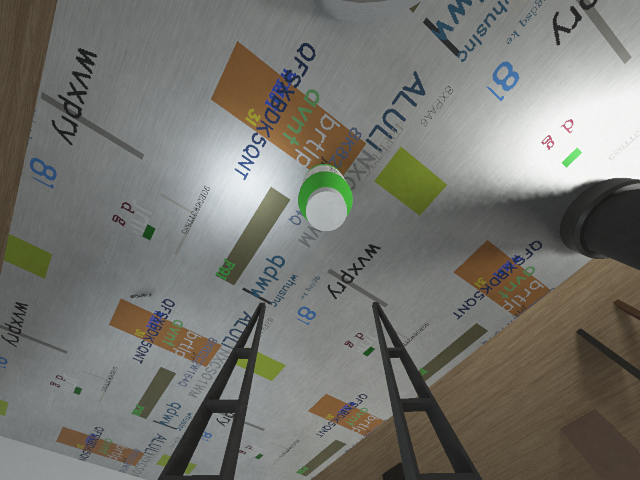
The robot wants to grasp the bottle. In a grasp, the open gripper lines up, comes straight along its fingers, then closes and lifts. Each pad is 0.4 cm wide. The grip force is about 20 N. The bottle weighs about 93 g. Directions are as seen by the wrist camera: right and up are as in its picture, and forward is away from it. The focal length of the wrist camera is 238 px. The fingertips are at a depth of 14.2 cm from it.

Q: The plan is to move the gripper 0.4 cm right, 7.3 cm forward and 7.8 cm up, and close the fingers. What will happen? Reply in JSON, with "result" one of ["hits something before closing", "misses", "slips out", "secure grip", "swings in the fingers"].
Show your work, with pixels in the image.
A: Open fingertips: (288, 196) and (358, 195)
Their height above the table: 4.6 cm
Way in: clear.
The fingers overlap it by 5.5 cm from their tips.
Width at the pads: 4.3 cm
Once gripped, the pads press on it head-on.
Weight: about 93 g
Center of mass: (324, 194)
The pads can hold that.
Answer: {"result": "secure grip"}
